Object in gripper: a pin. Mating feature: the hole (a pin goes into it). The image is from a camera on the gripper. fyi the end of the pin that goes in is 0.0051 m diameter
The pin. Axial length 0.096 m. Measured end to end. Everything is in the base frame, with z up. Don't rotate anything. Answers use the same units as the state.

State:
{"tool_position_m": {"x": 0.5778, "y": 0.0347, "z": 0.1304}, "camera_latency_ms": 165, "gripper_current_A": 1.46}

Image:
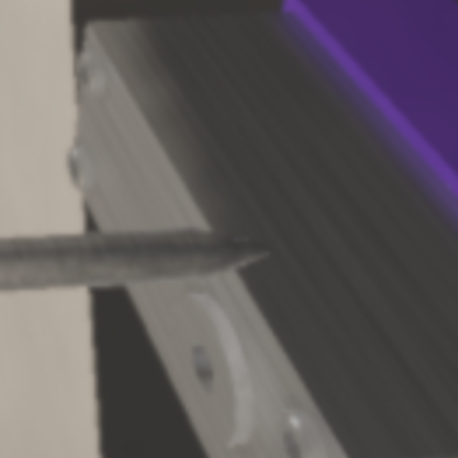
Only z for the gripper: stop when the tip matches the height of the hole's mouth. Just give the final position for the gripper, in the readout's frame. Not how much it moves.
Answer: {"x": 0.5778, "y": 0.0347, "z": 0.1290}

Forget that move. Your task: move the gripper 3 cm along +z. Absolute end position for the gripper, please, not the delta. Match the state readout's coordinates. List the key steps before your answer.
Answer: Now at {"x": 0.5778, "y": 0.0347, "z": 0.1304}
Move by {"x": 0.0000, "y": 0.0000, "z": 0.0300}
x: 0.5778 + 0.0000 = 0.5778
y: 0.0347 + 0.0000 = 0.0347
z: 0.1304 + 0.0300 = 0.1604
Answer: {"x": 0.5778, "y": 0.0347, "z": 0.1604}
